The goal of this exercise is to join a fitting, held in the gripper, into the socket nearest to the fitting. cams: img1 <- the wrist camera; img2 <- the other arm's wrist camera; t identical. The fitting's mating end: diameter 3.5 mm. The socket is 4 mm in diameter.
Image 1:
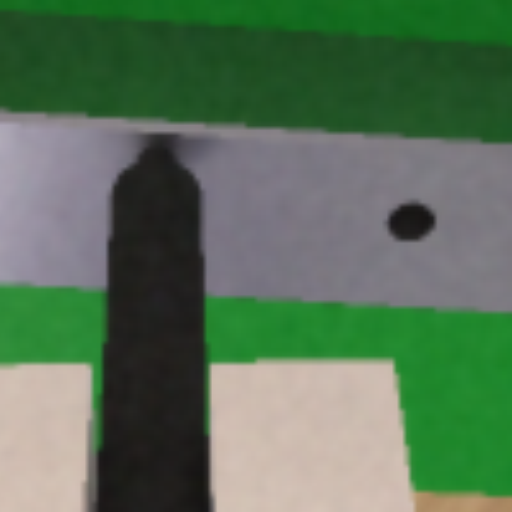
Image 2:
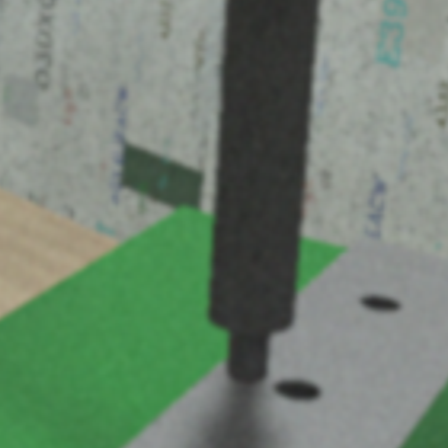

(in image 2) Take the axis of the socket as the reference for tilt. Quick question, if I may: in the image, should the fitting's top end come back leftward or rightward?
It should come back 2° rightward.

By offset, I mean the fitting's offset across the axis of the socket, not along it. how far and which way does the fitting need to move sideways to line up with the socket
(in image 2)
4.3 mm right

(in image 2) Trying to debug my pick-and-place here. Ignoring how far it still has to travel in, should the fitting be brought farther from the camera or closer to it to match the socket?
Closer

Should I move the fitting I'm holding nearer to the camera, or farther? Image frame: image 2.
I should move it nearer.

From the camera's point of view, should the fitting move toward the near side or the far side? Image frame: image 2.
Toward the near side.
